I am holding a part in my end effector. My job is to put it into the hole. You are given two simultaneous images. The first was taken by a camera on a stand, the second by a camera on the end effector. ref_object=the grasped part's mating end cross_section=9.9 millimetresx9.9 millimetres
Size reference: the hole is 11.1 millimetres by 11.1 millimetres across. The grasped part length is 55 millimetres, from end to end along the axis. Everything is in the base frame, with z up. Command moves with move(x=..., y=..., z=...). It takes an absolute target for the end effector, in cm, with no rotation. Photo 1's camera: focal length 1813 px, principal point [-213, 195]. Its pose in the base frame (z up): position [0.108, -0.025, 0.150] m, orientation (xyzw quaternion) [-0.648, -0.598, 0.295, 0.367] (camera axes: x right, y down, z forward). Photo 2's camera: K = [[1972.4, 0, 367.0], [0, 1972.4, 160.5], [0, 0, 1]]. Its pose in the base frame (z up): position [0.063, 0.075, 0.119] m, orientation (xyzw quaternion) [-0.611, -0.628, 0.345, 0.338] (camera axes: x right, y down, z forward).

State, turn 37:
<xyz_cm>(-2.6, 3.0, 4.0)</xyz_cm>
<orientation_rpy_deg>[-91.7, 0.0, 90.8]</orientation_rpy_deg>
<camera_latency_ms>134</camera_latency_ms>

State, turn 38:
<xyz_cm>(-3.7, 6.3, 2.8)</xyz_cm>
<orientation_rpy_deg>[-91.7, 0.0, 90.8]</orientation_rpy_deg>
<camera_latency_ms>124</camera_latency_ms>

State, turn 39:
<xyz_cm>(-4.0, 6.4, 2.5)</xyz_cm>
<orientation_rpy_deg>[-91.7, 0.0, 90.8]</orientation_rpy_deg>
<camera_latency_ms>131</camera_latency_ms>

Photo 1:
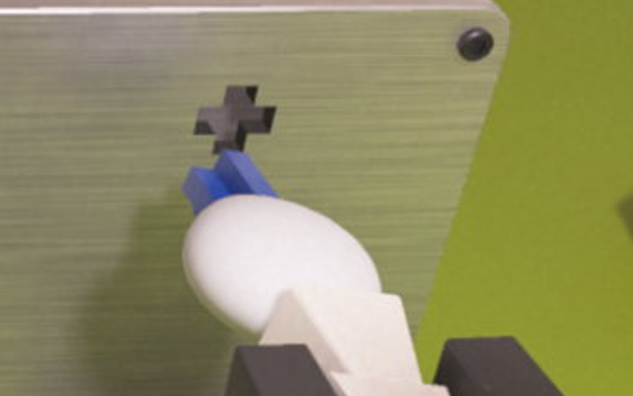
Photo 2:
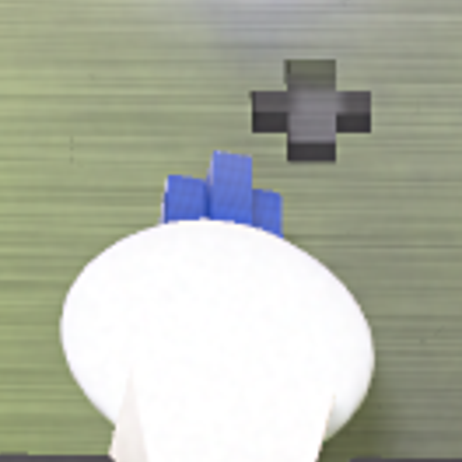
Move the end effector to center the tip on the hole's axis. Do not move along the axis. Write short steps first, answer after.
Now at (-4.0, 6.4, 2.5)
Move by (0.0, 0.7, 0.0)
x: -4.0 + 0.0 = -4.0
y: 6.4 + 0.7 = 7.1
z: 2.5 + 0.0 = 2.5
=> move(x=-4.0, y=7.1, z=2.5)

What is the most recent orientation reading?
[-91.7, 0.0, 90.8]
